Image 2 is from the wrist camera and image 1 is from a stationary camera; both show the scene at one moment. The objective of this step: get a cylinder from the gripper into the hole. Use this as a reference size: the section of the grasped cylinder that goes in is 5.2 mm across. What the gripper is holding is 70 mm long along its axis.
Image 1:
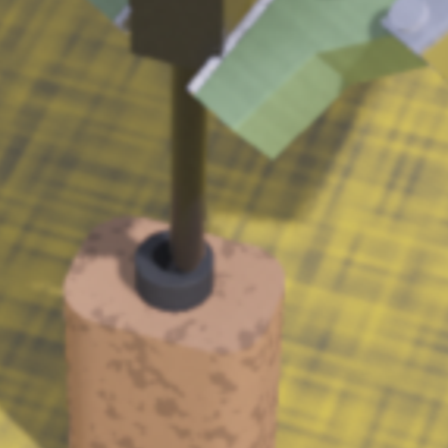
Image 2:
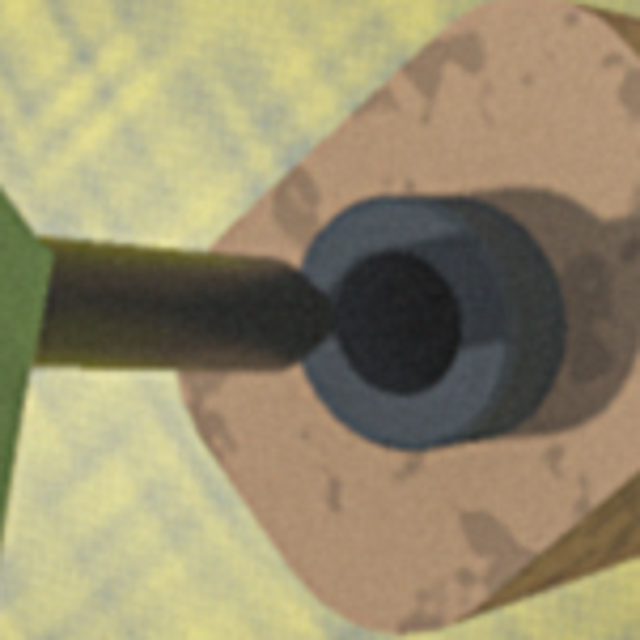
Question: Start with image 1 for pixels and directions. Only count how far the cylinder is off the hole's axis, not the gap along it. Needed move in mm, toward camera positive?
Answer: -3.2 mm

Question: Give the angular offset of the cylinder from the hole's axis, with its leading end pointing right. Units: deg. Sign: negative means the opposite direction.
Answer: 0

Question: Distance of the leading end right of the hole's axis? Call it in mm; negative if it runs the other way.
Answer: 1.9

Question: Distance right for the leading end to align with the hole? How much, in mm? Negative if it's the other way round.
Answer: -1.9

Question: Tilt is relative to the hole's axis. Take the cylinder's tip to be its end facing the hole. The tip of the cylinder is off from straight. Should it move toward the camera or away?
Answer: toward

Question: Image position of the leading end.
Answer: [187, 264]

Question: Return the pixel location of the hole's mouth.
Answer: [174, 256]

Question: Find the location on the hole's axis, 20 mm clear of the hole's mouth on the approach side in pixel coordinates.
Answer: [175, 158]

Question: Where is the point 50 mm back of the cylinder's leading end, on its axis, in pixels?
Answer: [191, 25]

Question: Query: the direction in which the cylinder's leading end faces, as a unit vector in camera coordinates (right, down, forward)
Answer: [0.01, 0.59, 0.81]

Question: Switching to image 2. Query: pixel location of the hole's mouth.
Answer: [397, 323]

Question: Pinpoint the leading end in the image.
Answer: [309, 316]

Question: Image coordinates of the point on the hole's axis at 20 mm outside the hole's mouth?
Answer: [156, 338]

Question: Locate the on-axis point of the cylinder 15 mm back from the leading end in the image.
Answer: [105, 306]

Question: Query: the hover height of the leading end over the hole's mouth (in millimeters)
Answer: 1.7 mm

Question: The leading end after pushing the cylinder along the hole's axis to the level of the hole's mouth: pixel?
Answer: [326, 315]

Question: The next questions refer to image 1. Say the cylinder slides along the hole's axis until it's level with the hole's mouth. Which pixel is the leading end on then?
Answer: [187, 272]

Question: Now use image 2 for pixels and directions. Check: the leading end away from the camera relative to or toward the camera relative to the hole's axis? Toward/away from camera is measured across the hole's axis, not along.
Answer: away
